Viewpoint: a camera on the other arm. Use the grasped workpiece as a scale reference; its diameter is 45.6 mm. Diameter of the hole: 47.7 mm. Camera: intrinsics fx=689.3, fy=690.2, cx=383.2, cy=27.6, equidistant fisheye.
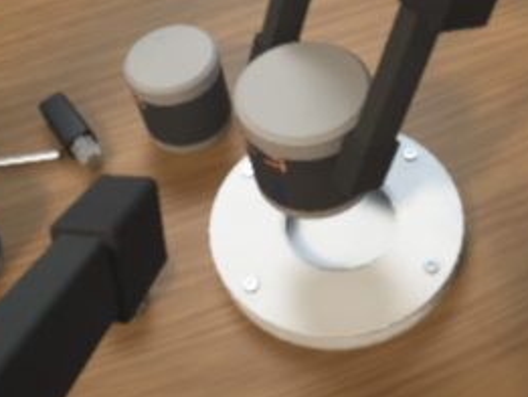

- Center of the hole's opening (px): (340, 217)
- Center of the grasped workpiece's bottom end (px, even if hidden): (315, 170)
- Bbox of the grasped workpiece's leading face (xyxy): [260, 127, 371, 217]
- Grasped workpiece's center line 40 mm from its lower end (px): (304, 99)
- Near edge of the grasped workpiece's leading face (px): (321, 217)
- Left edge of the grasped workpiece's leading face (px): (260, 177)
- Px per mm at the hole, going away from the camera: 2.0
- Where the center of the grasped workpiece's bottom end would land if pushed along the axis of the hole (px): (324, 227)
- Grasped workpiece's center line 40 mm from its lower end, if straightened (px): (304, 99)
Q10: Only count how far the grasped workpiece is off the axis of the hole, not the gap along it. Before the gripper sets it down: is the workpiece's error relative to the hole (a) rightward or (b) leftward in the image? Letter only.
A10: b
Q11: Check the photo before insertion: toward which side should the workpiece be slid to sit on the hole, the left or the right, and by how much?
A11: The right, 7.1 mm
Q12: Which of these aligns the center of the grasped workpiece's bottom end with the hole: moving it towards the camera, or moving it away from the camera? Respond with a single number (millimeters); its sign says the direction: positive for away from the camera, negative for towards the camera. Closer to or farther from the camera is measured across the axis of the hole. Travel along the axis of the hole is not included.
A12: 3.6
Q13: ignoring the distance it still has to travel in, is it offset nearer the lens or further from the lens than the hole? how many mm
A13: nearer the lens, 3.6 mm
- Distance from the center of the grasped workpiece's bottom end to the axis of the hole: 8.0 mm
